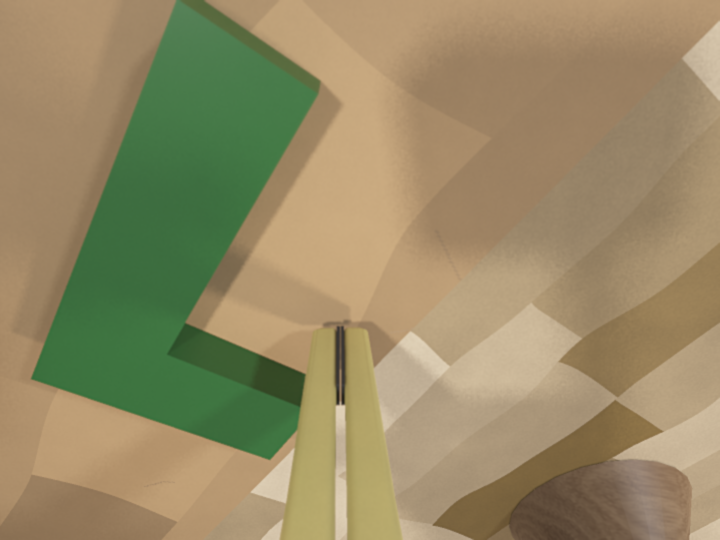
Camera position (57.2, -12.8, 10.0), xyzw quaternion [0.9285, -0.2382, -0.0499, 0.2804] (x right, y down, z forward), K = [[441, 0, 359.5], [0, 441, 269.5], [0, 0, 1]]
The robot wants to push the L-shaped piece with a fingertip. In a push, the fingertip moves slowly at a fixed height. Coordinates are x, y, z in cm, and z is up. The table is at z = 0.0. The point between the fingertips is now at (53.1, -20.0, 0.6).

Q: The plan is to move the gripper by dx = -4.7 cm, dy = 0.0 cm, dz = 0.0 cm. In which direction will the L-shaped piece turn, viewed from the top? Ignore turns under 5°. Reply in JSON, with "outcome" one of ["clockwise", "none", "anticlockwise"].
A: {"outcome": "clockwise"}

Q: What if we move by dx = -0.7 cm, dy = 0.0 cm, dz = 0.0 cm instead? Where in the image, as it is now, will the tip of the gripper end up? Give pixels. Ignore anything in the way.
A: (318, 345)

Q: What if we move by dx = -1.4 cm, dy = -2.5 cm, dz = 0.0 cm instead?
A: (340, 405)
